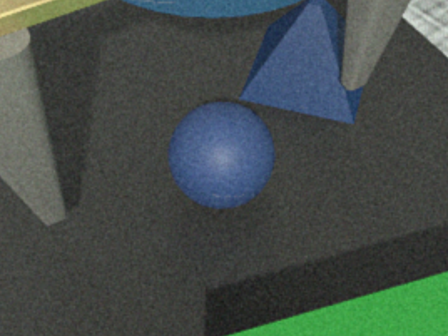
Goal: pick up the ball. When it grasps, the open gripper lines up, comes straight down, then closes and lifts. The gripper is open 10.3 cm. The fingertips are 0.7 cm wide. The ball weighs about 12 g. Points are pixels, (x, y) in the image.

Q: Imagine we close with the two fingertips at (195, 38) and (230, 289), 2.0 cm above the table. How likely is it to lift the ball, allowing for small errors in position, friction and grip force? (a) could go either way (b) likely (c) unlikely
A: b
